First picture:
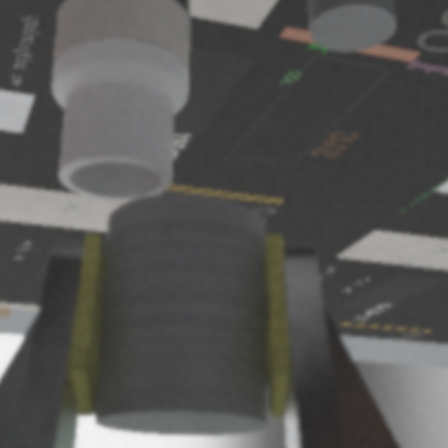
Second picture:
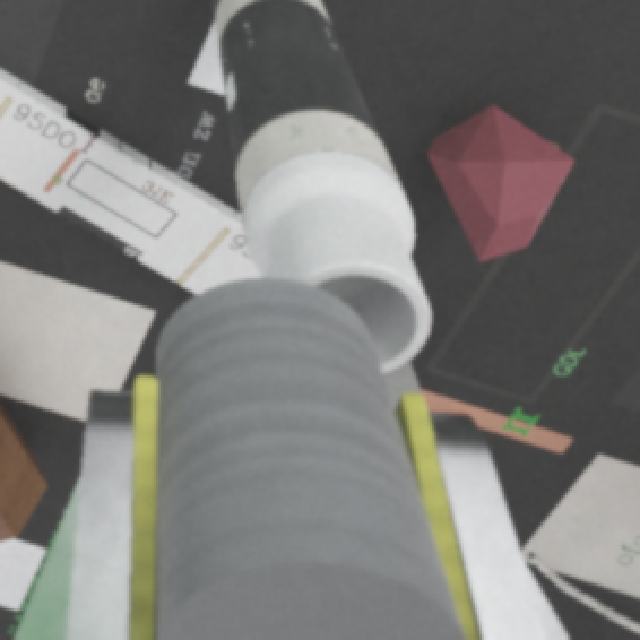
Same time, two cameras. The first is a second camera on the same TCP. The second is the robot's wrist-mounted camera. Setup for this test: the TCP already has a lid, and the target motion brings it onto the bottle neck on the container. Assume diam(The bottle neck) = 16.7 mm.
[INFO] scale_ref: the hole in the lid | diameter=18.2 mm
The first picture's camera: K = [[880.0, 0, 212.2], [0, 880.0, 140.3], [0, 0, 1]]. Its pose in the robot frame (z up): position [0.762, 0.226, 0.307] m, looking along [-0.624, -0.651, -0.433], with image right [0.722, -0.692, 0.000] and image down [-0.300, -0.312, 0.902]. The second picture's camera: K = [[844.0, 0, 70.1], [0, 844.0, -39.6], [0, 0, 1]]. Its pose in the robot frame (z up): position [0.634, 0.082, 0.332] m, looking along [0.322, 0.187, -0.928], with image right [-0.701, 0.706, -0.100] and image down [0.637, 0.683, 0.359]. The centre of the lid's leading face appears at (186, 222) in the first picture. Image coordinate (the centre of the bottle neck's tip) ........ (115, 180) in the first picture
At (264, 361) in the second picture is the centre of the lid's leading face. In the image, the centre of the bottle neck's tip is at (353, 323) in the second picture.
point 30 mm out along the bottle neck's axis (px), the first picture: (105, 388)
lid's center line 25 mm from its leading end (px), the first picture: (181, 399)
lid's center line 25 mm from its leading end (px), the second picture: (303, 618)
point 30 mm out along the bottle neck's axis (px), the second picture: (434, 613)
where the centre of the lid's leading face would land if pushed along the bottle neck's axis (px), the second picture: (257, 316)
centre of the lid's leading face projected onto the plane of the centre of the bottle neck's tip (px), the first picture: (187, 181)
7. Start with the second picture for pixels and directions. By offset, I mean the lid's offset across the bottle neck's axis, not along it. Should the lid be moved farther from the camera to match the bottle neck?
Yes
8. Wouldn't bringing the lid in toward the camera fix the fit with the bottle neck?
No
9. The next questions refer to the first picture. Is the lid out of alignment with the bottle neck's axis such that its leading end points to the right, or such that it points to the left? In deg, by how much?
right, 1 deg
